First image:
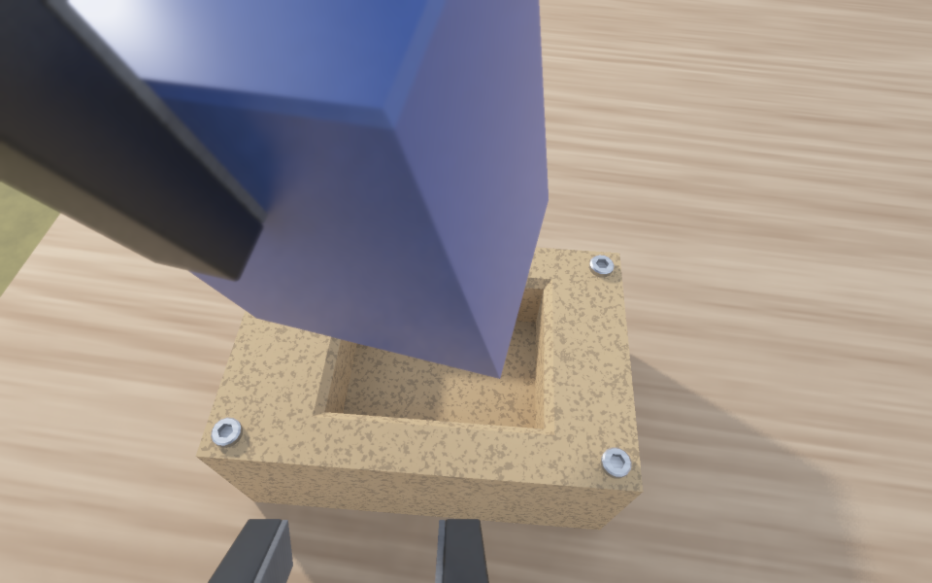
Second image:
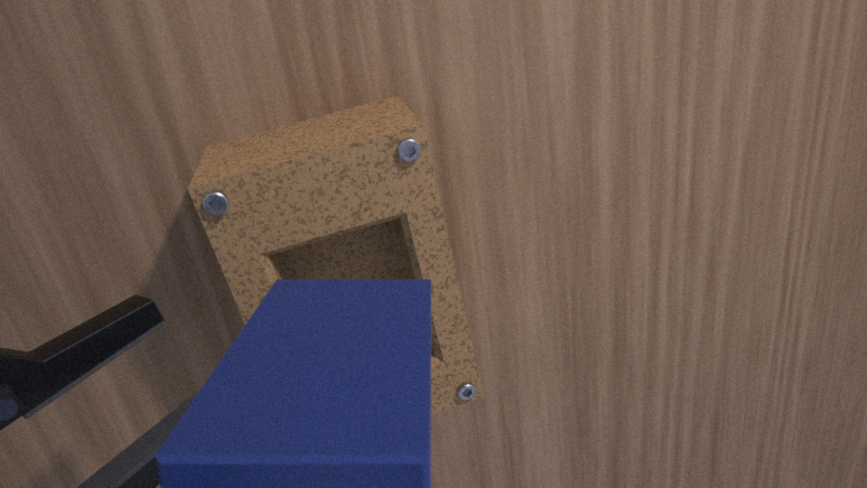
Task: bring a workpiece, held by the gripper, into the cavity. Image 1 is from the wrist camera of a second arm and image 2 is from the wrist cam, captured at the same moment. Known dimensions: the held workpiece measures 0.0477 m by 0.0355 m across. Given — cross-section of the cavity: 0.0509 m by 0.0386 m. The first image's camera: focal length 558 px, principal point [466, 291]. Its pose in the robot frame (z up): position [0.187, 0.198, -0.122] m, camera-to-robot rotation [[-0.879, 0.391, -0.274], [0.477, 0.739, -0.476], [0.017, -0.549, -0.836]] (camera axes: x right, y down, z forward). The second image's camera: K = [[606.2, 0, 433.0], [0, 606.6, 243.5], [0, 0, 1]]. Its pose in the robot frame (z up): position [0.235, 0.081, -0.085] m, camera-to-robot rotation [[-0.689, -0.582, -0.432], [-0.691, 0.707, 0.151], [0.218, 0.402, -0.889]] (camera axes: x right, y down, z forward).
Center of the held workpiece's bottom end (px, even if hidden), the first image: [403, 260]
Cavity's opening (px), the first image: [441, 342]
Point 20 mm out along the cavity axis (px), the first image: [440, 298]
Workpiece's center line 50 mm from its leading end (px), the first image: [283, 58]
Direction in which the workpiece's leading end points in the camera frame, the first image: [0.16, 0.39, 0.91]
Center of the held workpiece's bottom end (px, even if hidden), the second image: [358, 370]
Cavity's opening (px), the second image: [358, 313]
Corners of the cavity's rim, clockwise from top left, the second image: [268, 258], [400, 220], [437, 360], [320, 396]
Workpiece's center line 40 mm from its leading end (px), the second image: [332, 480]
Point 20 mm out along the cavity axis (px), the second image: [366, 350]
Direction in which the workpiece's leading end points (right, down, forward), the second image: [0.00, -0.30, 0.95]
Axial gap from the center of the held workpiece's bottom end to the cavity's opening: 36.4 mm
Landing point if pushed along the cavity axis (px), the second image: [345, 298]
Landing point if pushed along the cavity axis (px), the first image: [415, 349]

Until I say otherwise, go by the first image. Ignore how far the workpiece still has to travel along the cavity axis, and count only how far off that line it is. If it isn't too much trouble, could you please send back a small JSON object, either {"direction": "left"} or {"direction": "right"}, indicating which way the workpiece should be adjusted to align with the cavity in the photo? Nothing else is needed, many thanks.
{"direction": "right"}

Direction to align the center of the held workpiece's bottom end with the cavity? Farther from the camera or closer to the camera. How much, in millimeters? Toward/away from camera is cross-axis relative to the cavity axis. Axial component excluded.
Farther, 1.3 mm

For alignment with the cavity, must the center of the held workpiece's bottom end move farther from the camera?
Yes

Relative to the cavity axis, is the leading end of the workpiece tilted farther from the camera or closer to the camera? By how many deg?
Farther, 8.9 degrees

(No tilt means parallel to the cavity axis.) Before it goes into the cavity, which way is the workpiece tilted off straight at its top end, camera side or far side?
Camera side

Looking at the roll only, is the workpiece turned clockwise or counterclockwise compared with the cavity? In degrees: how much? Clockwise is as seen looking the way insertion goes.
Clockwise, 13.0 degrees

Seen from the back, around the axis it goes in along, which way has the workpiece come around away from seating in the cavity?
Clockwise

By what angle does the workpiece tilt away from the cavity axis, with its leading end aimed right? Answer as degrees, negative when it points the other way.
11.2

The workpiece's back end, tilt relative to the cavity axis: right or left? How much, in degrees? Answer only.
Left, 11.2 degrees

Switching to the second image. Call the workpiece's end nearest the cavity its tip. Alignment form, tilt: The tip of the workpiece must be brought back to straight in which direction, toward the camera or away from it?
The tip must be brought back 8.5° toward the camera.

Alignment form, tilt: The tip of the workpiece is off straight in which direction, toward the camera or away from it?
The tip is off straight by 8.5° away from the camera.
